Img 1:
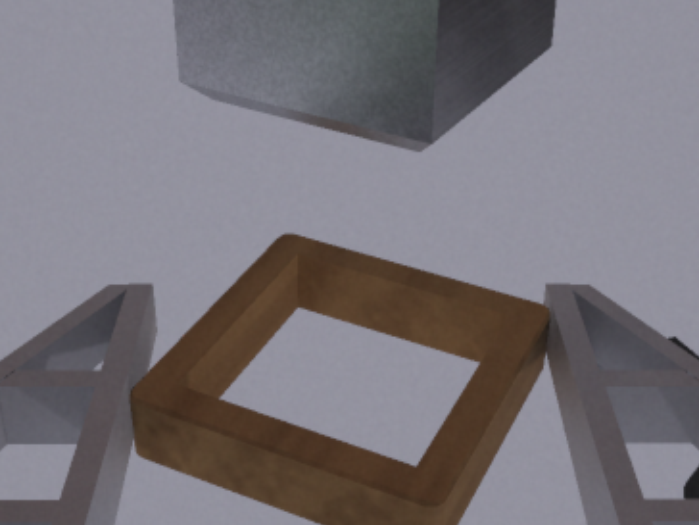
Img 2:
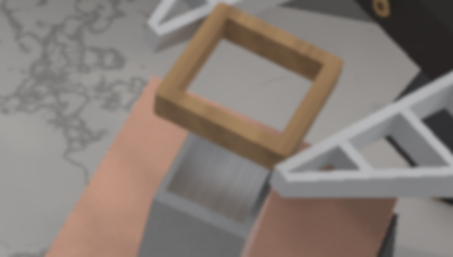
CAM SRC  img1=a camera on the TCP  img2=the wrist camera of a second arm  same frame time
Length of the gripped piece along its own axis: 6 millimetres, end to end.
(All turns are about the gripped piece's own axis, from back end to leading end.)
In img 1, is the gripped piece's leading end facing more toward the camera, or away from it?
toward
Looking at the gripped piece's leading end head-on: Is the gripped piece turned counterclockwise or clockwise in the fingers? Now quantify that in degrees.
clockwise, 26°
